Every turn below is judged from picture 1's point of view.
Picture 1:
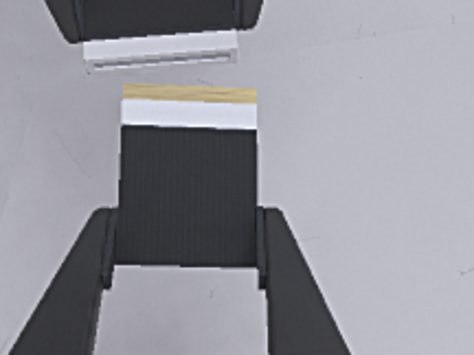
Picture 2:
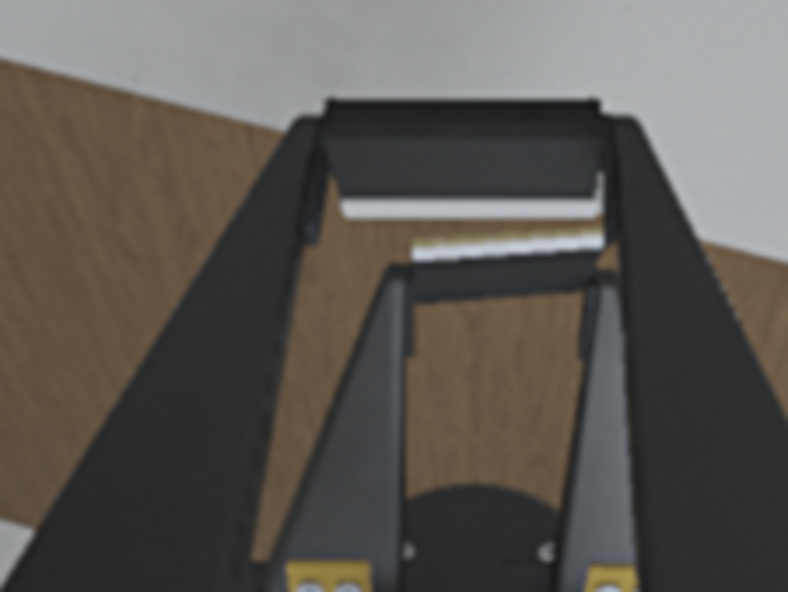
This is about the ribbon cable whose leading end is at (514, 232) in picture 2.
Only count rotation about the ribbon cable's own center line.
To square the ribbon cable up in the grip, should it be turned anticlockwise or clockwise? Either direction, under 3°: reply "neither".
Anticlockwise
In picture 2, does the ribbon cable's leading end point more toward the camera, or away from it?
Toward
